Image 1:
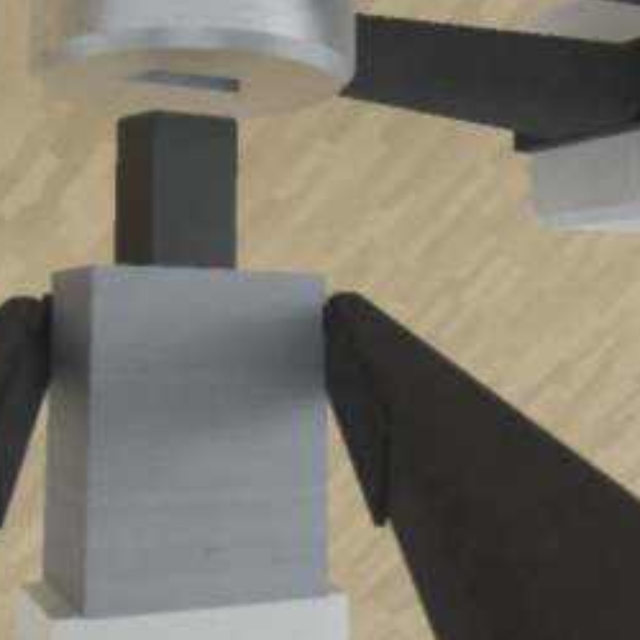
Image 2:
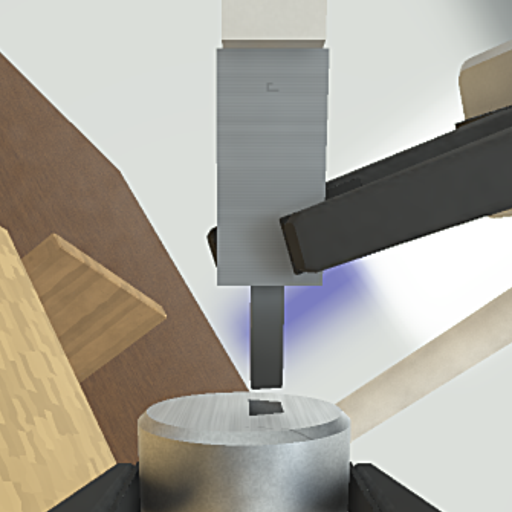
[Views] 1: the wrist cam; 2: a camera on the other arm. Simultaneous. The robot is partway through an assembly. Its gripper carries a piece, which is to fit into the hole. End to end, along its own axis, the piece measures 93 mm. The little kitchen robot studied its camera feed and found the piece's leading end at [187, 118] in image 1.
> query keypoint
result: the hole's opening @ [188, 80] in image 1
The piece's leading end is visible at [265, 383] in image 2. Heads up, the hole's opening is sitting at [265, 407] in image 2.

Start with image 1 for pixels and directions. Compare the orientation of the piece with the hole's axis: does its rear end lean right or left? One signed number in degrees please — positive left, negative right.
-0.3
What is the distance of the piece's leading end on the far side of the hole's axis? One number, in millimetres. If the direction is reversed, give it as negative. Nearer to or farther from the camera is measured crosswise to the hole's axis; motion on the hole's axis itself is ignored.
0
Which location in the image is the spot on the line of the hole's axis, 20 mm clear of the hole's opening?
[185, 238]
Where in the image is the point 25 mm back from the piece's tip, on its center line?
[184, 319]
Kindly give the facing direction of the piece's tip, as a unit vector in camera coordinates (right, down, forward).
[0.02, -0.99, 0.13]
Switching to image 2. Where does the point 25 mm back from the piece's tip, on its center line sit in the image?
[267, 256]
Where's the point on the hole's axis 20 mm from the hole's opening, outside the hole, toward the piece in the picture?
[266, 307]
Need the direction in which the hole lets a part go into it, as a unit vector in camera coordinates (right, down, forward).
[0.00, 0.98, 0.20]
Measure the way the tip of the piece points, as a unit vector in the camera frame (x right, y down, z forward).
[0.00, 0.98, 0.20]
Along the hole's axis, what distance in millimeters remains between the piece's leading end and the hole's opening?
5 mm
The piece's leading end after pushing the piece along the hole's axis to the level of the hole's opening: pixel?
[265, 406]
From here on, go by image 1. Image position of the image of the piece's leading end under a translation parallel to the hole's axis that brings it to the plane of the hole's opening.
[187, 80]
